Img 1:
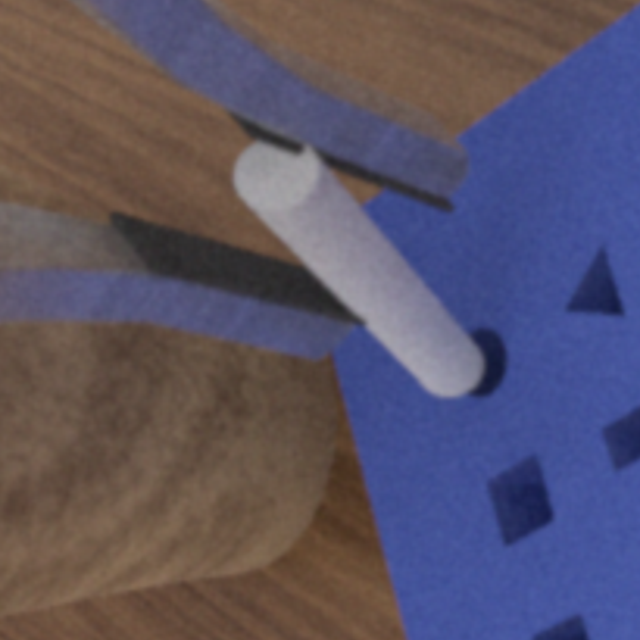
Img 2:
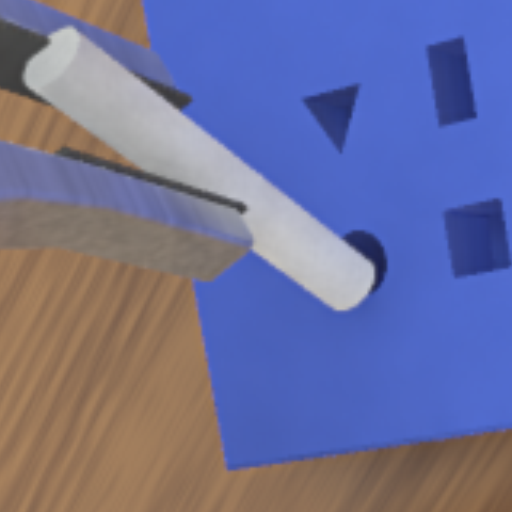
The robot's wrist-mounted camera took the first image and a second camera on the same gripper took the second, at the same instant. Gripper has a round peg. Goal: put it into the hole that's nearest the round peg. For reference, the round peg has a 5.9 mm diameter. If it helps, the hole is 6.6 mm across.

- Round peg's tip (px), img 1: [451, 367]
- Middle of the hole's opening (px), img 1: [481, 362]
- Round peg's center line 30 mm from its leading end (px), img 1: [307, 207]
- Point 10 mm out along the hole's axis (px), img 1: [392, 345]
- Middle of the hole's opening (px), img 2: [359, 263]
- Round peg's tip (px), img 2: [350, 284]
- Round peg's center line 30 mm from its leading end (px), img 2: [102, 96]
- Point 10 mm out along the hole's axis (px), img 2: [292, 259]
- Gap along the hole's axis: 2 mm
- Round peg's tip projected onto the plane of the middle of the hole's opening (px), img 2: [361, 284]
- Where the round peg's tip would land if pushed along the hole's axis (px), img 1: [465, 369]

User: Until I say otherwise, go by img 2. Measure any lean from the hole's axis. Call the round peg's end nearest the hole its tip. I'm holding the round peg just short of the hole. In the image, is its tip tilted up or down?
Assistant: Down

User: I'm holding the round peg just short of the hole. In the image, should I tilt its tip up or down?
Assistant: Up

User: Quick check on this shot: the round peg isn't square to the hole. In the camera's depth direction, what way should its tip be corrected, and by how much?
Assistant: Away from the camera, 10°
